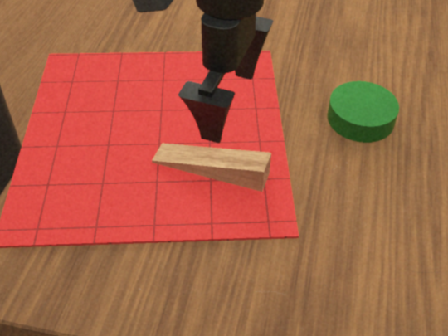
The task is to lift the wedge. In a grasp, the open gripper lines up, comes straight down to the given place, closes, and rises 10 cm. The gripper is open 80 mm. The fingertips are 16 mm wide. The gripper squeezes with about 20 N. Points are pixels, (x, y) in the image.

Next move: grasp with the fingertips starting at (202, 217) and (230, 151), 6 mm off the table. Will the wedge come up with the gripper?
Yes
